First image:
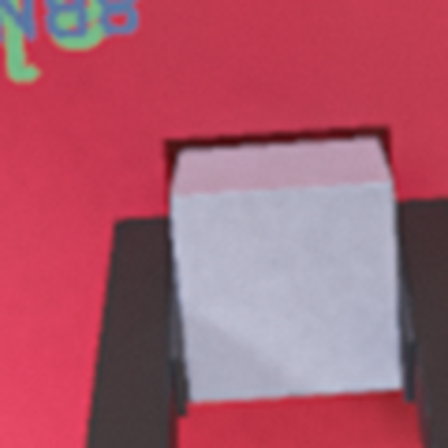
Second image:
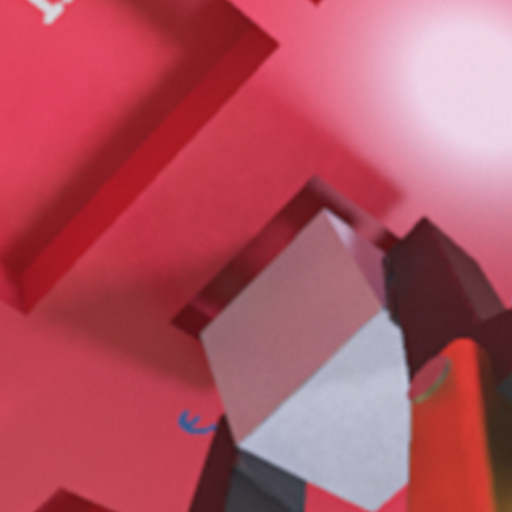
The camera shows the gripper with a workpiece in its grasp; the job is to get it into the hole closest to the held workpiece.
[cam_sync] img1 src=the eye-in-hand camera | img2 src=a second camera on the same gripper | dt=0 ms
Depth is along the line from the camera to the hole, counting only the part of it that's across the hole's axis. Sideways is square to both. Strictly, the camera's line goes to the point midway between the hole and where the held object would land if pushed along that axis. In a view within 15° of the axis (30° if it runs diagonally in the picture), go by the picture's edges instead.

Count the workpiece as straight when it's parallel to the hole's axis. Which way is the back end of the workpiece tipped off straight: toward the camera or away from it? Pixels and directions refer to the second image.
The back end is tipped toward the camera.

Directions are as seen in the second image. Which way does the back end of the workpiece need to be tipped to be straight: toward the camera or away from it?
The back end needs to be tipped away from the camera.

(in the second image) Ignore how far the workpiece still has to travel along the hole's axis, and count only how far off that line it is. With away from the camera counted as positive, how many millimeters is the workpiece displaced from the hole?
1.1 mm

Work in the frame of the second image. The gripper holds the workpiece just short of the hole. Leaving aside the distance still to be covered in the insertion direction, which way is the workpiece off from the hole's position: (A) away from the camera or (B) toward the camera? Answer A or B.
A
